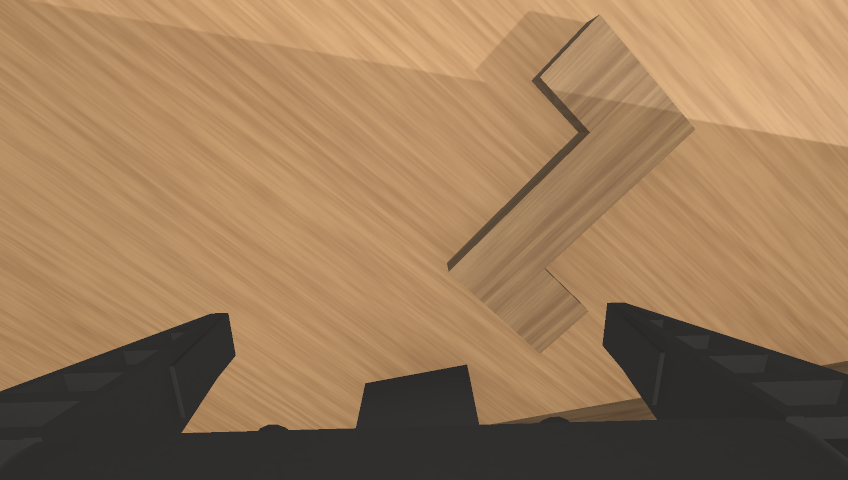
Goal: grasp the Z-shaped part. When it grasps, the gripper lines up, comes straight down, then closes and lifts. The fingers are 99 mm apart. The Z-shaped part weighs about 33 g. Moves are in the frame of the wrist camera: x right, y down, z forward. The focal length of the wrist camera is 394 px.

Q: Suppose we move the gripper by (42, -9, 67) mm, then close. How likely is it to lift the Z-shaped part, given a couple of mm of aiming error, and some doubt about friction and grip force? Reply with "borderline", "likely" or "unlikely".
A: likely

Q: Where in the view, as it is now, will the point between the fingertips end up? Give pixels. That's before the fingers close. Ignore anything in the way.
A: (516, 274)

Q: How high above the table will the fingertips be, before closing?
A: 7 mm
